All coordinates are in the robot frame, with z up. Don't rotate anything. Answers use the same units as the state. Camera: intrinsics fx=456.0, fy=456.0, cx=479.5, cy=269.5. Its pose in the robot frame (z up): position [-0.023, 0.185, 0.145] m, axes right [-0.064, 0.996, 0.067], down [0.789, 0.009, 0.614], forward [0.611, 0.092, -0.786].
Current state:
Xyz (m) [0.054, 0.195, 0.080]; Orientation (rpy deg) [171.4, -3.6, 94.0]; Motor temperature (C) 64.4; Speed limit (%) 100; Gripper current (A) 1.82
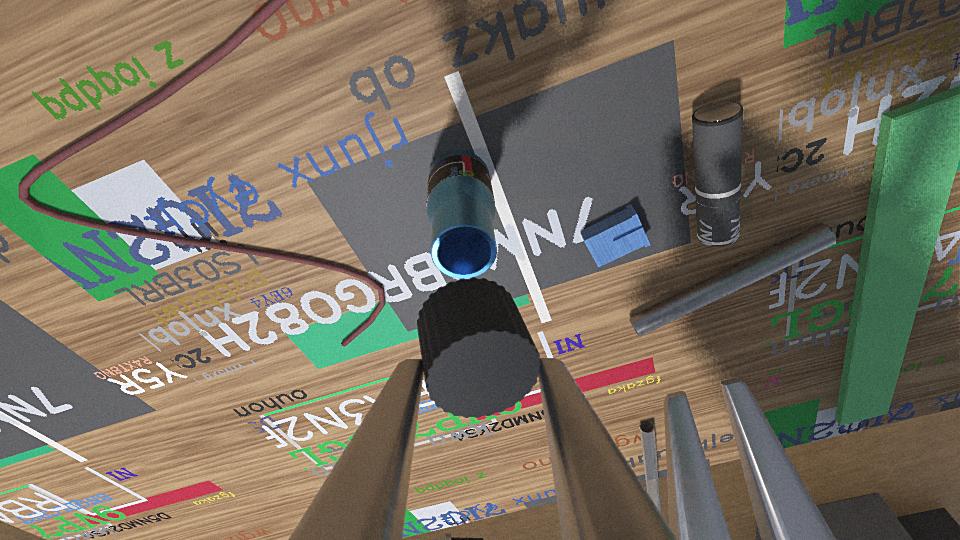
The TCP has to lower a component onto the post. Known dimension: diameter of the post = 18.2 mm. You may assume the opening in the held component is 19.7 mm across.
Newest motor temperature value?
64.4 C
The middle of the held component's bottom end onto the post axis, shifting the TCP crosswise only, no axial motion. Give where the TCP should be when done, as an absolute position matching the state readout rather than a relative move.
[0.050, 0.195, 0.080]
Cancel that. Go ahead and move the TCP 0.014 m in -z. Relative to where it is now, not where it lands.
[0.000, 0.000, -0.014]
